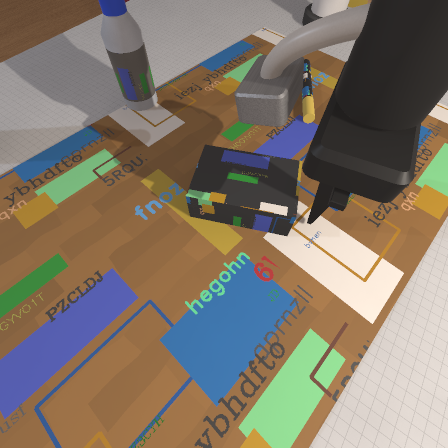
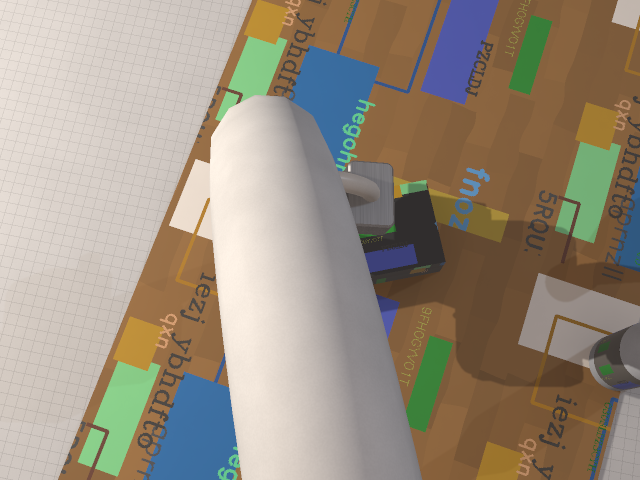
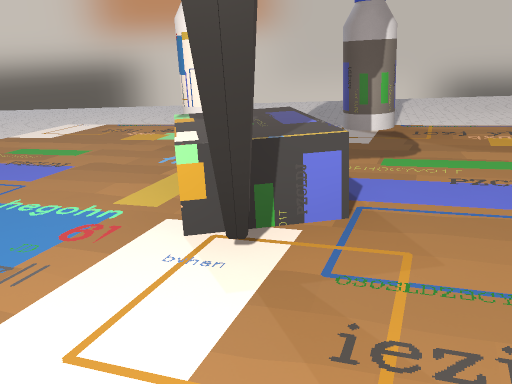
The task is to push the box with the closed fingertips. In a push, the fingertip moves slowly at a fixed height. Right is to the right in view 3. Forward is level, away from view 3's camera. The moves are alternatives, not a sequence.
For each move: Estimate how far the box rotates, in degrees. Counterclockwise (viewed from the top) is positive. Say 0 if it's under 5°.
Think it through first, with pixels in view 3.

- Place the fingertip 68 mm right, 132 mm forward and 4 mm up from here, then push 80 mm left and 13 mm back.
Center of mass: (247, 158)
Path: (348, 151) to (225, 162)
Looking along the push, its line passes 42 mm right of the center of mass.
Pushing on the right turns it counterclockwise.
Answer: 36

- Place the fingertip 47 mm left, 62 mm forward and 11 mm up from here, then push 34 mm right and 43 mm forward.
Center of mass: (247, 158)
Path: (150, 177) to (221, 156)
Looking along the push, its line passes 29 mm left of the center of mass.
Pushing on the left turns it clockwise.
Answer: -29

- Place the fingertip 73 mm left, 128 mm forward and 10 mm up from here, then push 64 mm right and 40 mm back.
Center of mass: (247, 158)
Path: (132, 155) to (226, 164)
Looking along the push, its line passes 1 mm left of the center of mass.
The fingertip meets that side 42° from head-on, so it slides along it, and the force ends up left of the center of mass.
That turns it clockwise.
Answer: -12

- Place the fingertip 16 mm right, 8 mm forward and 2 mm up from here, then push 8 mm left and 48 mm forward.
Center of mass: (247, 158)
Path: (275, 223) to (255, 191)
The line of the push goes through the center of mass.
That leaves almost no lever to turn it.
Answer: 0

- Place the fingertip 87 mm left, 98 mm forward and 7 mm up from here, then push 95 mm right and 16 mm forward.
Center of mass: (247, 158)
Path: (95, 171) to (256, 157)
Looking along the push, its line passes 34 mm left of the center of mass.
Pushing on the left turns it clockwise.
Answer: -38

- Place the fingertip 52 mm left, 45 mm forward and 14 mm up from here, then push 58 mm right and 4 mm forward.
Center of mass: (247, 158)
Path: (132, 180) to (253, 172)
Looking along the push, its line passes 30 mm right of the center of mass.
Pushing on the right turns it counterclockwise.
Answer: 30

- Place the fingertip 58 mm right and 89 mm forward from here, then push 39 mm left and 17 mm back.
Center of mass: (247, 158)
Path: (344, 175) to (278, 186)
Looking along the push, its line passes 12 mm left of the center of mass.
Pushing on the left turns it clockwise.
Answer: -15

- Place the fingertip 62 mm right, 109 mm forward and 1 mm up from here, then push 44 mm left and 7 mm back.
Center of mass: (247, 158)
Path: (344, 165) to (272, 171)
Looking along the push, its line passes 21 mm right of the center of mass.
Pushing on the right turns it counterclockwise.
Answer: 15
